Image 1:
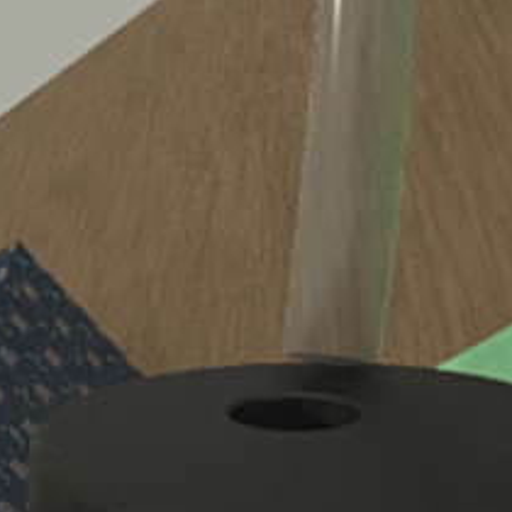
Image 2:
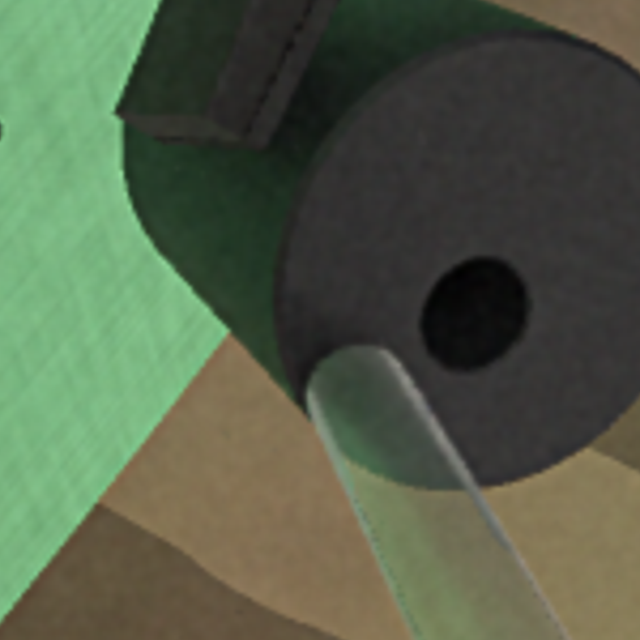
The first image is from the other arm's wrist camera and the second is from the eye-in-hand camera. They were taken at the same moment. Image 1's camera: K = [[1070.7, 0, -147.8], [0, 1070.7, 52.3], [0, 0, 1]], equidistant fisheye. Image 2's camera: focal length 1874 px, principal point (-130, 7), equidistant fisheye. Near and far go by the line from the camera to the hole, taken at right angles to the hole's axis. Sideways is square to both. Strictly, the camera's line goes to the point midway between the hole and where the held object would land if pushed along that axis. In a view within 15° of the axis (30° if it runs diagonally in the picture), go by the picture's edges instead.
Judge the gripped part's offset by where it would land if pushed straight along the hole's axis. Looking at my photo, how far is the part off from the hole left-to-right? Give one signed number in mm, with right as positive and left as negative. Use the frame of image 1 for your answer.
+2.4 mm

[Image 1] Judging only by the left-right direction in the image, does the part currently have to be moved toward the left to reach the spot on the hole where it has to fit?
Yes

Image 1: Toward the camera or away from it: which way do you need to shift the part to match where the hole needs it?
Toward

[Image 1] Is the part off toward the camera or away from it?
away

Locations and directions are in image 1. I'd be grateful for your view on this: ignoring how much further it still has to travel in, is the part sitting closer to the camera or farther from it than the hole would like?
farther

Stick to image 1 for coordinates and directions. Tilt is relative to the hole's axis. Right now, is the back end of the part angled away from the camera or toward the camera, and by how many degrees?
Away from the camera, 7 degrees

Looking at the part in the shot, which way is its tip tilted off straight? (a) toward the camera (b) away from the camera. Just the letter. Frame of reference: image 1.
a

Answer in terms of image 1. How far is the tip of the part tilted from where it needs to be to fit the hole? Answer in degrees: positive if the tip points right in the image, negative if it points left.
-6°

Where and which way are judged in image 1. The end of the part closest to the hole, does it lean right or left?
It leans left.
